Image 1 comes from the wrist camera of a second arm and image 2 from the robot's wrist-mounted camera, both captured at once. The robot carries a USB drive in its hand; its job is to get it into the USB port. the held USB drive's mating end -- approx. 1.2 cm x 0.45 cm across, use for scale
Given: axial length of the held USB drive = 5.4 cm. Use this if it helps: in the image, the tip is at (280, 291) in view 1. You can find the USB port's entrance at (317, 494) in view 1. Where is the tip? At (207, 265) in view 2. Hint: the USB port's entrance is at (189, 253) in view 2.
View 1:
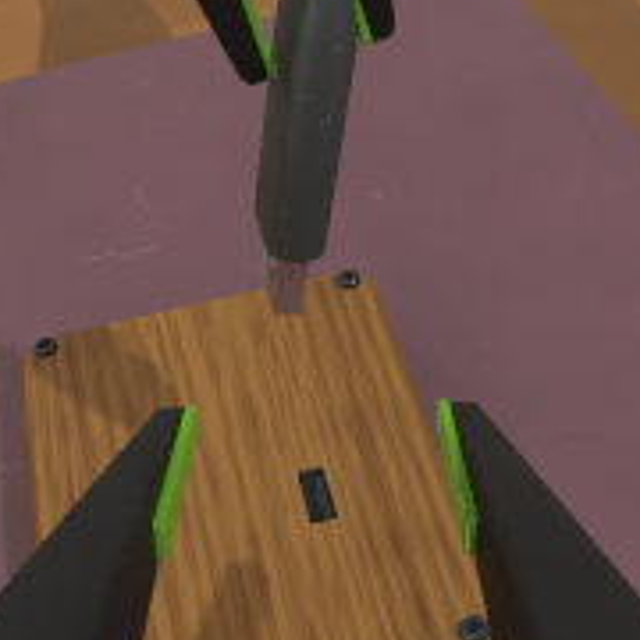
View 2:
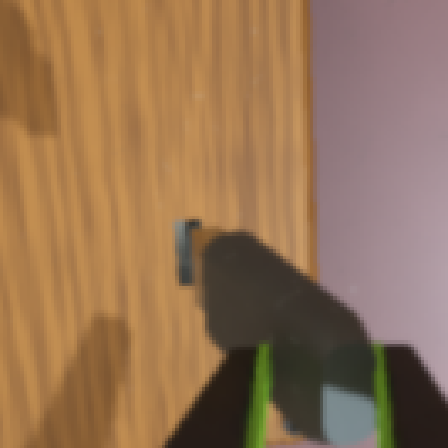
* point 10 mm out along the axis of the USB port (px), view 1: (311, 457)
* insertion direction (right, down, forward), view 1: [0.08, 0.69, 0.72]
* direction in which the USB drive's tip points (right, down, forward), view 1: [-0.14, 0.71, 0.69]
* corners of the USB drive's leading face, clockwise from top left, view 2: (190, 229), (219, 225), (223, 300), (195, 305)
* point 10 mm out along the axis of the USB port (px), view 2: (194, 269)
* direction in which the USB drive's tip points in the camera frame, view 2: [-0.41, -0.34, 0.85]
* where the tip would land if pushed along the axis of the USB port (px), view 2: (187, 200)
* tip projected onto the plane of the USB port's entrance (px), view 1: (307, 454)

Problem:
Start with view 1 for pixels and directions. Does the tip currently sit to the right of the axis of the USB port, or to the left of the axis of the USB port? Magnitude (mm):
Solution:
left, 0.5 mm

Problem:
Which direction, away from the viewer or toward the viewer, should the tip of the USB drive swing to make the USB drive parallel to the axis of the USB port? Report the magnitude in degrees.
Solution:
away, 1 degree

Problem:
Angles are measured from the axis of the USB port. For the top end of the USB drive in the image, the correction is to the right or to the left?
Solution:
left

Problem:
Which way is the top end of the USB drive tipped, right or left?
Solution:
It's tipped right.

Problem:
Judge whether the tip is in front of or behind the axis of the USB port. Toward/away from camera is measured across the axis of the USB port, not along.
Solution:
behind

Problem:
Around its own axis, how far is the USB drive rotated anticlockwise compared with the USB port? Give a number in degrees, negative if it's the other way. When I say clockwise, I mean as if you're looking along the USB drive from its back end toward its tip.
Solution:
0

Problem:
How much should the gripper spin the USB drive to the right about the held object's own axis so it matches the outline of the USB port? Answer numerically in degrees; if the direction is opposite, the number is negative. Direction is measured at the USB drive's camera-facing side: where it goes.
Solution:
0

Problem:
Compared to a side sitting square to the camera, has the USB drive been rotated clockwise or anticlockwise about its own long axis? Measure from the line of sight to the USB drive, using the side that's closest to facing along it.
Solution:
anticlockwise
